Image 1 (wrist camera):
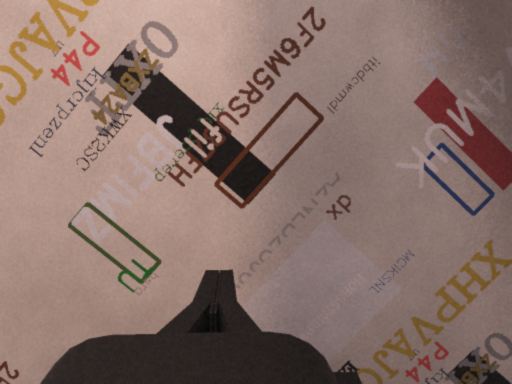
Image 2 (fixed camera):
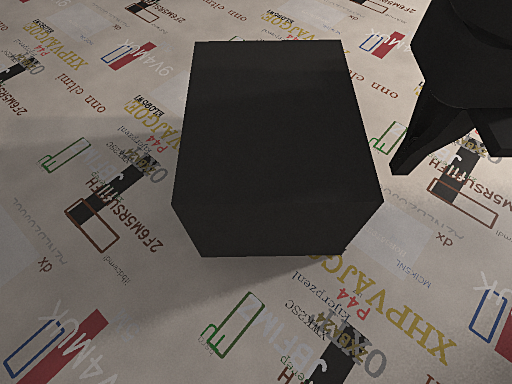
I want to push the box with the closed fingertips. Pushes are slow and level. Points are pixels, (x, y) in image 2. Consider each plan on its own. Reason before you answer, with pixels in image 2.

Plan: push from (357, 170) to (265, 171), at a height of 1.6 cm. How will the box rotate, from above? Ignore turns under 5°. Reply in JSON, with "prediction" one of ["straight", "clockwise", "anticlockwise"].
Center of mass: (269, 151)
The line of the push goes through the center of mass.
That leaves almost no lever to turn it.
Answer: {"prediction": "straight"}

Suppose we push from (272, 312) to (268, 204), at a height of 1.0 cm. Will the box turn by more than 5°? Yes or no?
Center of mass: (269, 151)
Looking along the push, its line passes 0.1 cm left of the center of mass.
That leaves almost no lever to turn it.
Answer: No

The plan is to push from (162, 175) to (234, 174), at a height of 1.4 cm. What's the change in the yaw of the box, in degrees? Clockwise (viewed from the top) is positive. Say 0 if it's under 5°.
Center of mass: (269, 151)
Looking along the push, its line passes 0.1 cm right of the center of mass.
That leaves almost no lever to turn it.
Answer: 0
